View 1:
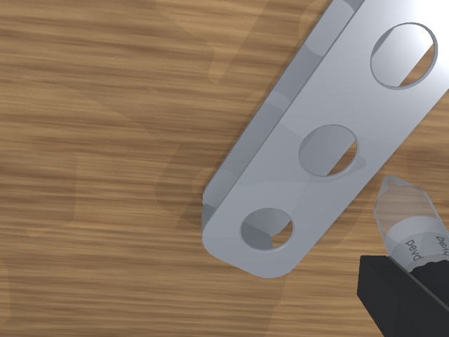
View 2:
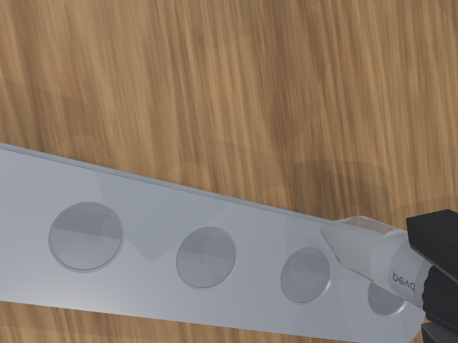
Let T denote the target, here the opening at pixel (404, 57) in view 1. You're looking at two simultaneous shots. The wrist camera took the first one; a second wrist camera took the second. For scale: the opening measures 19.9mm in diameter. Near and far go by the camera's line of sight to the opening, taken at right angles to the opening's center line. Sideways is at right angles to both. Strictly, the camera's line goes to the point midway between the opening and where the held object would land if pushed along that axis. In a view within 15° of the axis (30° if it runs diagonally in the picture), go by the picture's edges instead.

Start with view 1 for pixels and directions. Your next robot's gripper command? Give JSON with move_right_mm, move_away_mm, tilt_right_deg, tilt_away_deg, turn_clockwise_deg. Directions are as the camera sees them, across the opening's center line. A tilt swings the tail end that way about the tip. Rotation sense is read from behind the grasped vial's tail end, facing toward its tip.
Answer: {"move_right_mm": 29.2, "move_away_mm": -24.8, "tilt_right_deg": 7, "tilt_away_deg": 2, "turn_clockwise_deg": 0}
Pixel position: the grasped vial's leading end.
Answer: (389, 180)
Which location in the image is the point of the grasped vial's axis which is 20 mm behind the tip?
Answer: (406, 218)
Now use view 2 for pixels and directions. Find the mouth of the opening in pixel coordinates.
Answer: (207, 258)
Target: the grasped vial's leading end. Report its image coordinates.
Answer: (324, 228)
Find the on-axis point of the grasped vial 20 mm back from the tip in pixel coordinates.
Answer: (368, 247)
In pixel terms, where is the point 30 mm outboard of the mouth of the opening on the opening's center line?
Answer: (244, 290)
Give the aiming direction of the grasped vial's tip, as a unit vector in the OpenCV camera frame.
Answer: [-0.45, -0.17, 0.88]
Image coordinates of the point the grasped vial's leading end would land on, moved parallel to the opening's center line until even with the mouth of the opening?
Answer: (309, 222)
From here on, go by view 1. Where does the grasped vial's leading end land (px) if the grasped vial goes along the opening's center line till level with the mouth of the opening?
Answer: (379, 166)
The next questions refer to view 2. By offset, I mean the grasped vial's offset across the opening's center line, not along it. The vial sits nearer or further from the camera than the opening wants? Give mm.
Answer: Further, 27 mm.
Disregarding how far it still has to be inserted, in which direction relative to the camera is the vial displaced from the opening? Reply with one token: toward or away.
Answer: away
